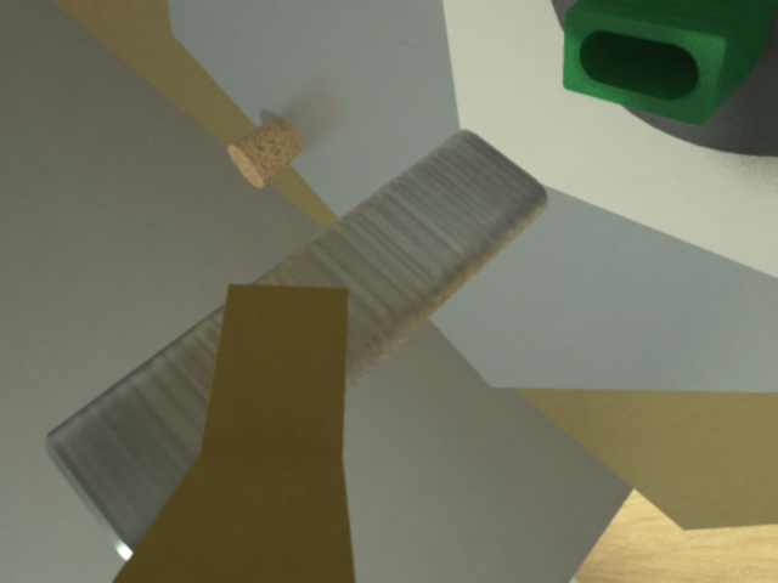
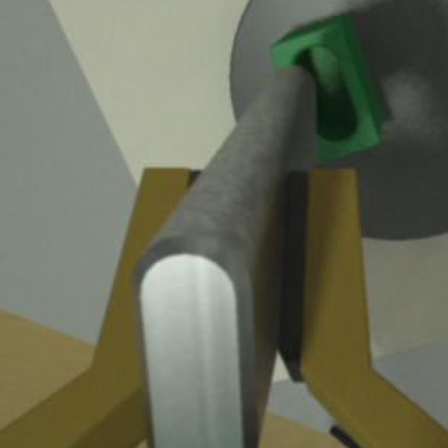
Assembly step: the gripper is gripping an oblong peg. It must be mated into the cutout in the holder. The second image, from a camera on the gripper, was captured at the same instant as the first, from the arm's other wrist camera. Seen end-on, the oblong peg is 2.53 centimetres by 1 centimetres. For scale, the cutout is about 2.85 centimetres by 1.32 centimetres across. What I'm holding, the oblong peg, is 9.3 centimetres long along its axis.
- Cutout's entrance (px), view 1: [632, 67]
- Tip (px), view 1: [501, 169]
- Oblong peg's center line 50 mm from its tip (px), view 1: [321, 317]
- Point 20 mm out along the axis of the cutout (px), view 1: [582, 116]
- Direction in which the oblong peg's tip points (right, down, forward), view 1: [0.70, -0.60, 0.39]
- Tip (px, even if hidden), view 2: [293, 121]
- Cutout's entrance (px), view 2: [325, 96]
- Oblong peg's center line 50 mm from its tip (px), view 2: [262, 201]
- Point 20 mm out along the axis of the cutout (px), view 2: [315, 114]
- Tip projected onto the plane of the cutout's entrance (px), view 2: [319, 81]
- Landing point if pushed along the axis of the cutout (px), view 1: [613, 63]

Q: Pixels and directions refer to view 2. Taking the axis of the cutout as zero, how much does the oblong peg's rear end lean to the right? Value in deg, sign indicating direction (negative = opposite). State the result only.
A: 5

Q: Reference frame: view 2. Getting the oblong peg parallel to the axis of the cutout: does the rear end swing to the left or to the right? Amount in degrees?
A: Left, 5°

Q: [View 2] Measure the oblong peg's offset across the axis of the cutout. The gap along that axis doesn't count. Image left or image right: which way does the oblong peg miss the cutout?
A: Image left

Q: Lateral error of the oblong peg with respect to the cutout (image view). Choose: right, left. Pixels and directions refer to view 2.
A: Left

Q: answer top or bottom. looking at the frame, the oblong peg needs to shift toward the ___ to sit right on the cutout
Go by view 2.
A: bottom

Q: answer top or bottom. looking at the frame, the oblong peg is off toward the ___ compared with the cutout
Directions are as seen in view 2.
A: top

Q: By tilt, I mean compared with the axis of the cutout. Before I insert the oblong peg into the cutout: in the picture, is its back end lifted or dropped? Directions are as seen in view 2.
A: Lifted

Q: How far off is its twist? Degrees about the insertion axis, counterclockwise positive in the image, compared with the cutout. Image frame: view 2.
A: -19

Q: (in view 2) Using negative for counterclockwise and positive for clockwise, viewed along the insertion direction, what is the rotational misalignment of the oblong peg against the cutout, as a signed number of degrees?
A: +19°

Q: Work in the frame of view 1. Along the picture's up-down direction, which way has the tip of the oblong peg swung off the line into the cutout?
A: Downward

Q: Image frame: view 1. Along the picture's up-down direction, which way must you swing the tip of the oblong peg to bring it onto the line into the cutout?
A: Upward
